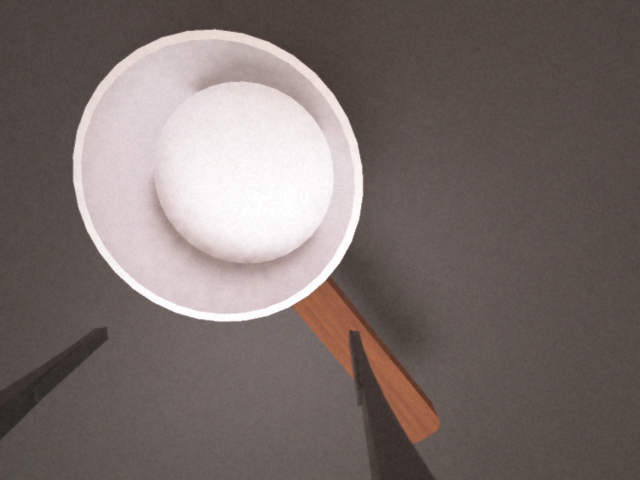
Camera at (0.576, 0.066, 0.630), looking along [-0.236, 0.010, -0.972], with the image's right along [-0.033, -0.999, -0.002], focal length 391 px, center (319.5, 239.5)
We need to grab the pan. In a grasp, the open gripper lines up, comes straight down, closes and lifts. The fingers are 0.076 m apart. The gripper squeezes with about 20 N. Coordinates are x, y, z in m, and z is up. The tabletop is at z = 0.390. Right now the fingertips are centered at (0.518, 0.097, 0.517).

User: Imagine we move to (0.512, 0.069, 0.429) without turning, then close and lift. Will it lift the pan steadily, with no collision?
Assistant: No.

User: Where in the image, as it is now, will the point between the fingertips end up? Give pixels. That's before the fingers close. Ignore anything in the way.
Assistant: (317, 267)

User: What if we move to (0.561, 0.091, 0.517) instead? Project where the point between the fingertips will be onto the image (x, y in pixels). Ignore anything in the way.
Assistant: (234, 199)

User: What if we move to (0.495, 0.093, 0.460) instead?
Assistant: (267, 321)

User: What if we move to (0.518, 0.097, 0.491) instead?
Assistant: (244, 301)

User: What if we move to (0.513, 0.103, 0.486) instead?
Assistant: (232, 311)

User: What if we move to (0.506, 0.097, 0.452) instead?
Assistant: (261, 294)

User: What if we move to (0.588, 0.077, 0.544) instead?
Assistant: (263, 86)

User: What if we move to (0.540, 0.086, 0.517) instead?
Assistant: (256, 267)

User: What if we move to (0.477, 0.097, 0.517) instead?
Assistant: (238, 444)
